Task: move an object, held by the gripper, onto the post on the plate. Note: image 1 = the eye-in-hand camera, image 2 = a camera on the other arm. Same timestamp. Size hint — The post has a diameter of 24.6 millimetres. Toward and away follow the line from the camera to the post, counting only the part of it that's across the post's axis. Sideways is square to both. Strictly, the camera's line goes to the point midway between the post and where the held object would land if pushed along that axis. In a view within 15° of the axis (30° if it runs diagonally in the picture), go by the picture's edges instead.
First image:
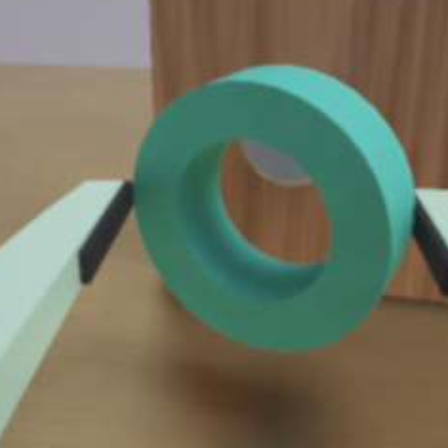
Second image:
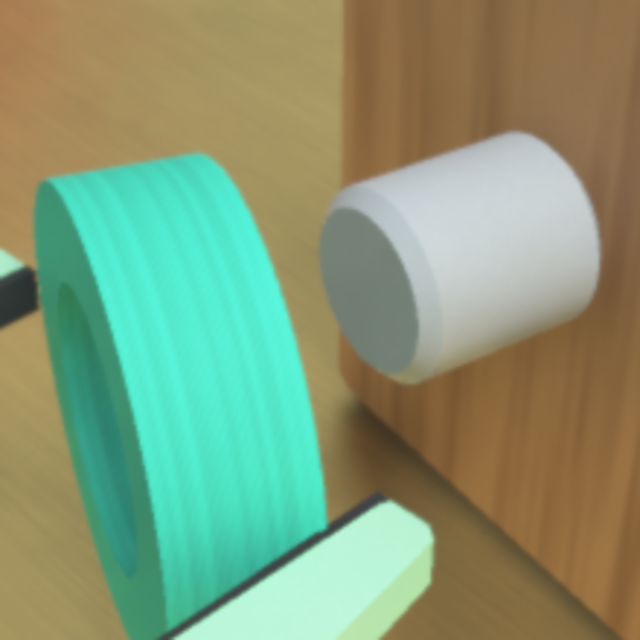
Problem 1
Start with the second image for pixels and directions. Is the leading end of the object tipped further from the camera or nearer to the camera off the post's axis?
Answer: Nearer
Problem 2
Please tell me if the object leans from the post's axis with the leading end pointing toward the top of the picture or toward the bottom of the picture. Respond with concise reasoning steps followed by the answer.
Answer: Leading end at (245, 398)
10 mm back along its center line: (160, 417)
If it were straight, that would be at (168, 429)
The difference has a component of 13.8 px toward the top of the picture
At about 8.97 px/mm, that's 13.8 / 8.97 = 1.5 mm
Its rear end leans asin(1.5 / 10) = 9° that way, so its leading end points toward the bottom of the picture
Answer: Down
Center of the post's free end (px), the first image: (287, 141)
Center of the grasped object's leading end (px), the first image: (285, 193)
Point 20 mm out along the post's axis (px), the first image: (270, 168)
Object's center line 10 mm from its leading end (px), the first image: (265, 209)
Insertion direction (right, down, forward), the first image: [0.24, -0.31, 0.92]
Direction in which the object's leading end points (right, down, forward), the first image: [0.46, -0.29, 0.84]
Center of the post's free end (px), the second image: (367, 291)
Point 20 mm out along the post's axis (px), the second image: (221, 346)
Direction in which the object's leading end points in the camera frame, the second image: [0.93, -0.22, 0.31]
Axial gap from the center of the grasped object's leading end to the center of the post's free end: 19.1 mm
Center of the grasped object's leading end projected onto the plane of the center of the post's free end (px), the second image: (381, 344)
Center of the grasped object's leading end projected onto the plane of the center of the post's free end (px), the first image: (299, 165)
